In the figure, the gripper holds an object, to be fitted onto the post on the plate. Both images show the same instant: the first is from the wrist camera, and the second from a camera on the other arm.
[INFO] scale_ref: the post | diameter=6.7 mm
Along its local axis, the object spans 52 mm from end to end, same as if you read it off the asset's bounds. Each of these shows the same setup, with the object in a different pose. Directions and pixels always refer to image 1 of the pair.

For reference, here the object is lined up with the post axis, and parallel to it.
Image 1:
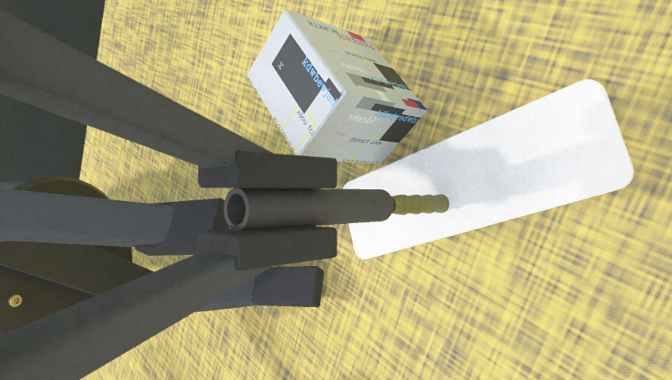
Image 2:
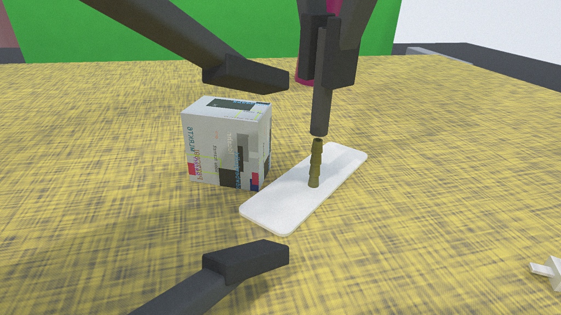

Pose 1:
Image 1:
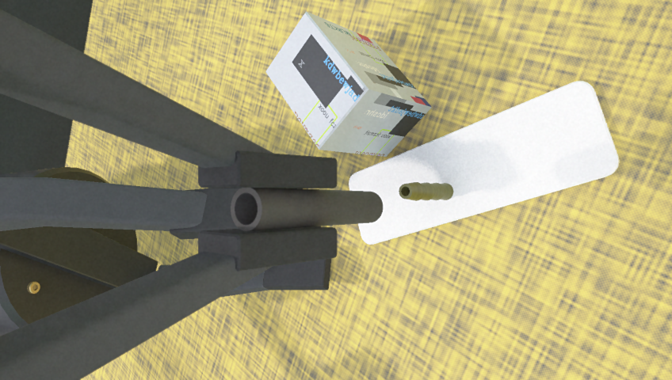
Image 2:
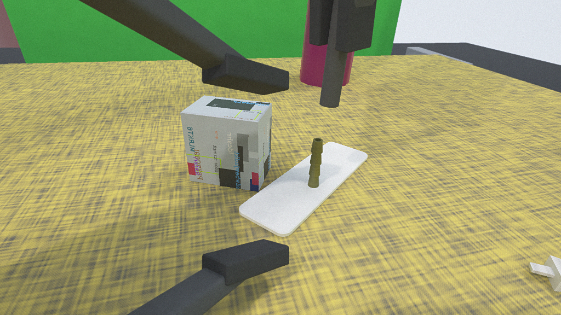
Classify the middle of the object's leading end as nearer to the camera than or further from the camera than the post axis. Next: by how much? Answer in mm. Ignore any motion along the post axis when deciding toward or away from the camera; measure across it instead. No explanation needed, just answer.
Nearer, 0.3 mm
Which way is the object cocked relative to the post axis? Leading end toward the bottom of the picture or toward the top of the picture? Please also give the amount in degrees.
Down, 1°
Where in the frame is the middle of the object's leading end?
[369, 207]

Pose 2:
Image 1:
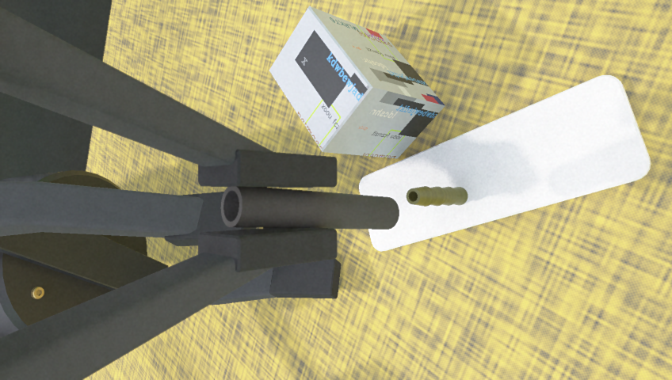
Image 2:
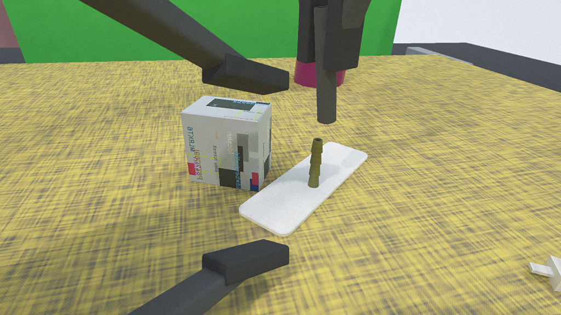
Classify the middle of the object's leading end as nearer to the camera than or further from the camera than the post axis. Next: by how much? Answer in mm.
Further, 0.3 mm
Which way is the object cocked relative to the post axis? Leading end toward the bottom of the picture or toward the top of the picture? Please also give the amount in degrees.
Down, 4°
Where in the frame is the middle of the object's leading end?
[387, 213]

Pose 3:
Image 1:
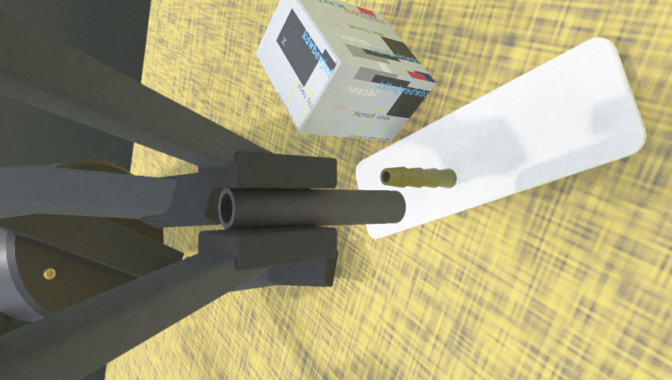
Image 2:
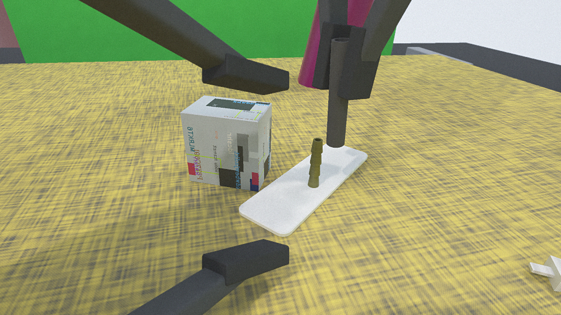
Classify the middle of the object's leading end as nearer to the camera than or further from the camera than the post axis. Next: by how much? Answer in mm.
Nearer, 4.3 mm
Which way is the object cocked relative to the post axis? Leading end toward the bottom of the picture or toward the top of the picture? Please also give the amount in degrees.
0°
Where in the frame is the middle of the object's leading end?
[395, 206]

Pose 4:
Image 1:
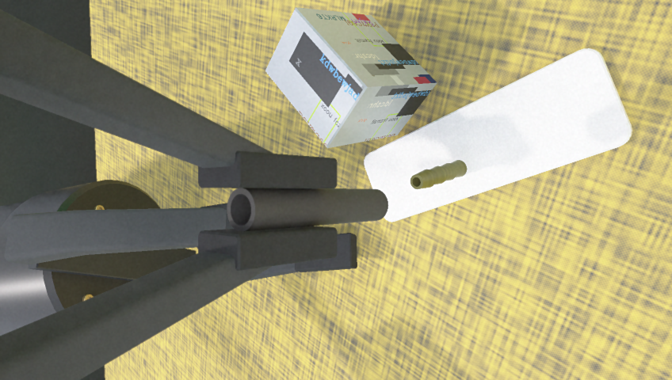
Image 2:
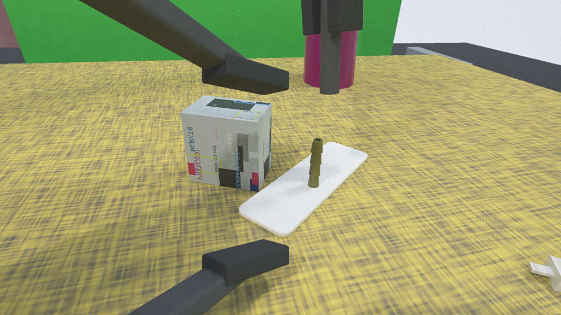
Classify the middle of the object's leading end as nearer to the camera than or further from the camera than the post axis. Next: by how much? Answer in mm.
Nearer, 1.6 mm
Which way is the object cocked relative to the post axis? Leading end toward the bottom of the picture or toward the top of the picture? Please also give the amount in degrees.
Down, 10°
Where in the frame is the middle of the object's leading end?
[375, 204]

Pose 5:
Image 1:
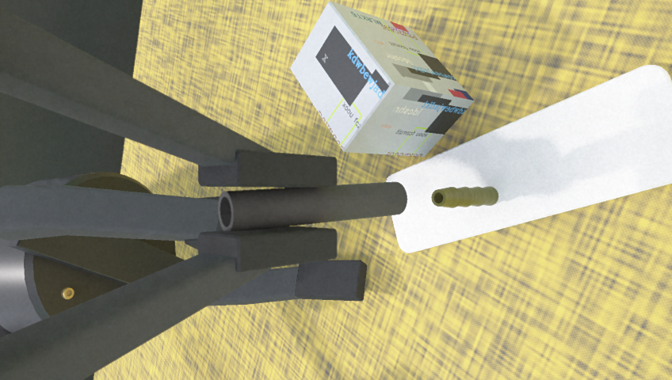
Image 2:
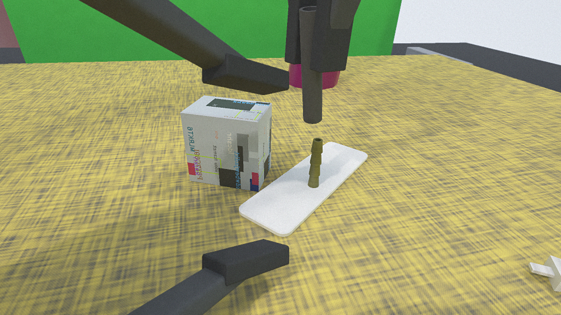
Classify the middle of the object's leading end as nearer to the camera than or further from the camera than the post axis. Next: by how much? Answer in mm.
Further, 5.1 mm
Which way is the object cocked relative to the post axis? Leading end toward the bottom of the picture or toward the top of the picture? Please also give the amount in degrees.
Up, 2°
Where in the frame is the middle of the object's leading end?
[396, 198]
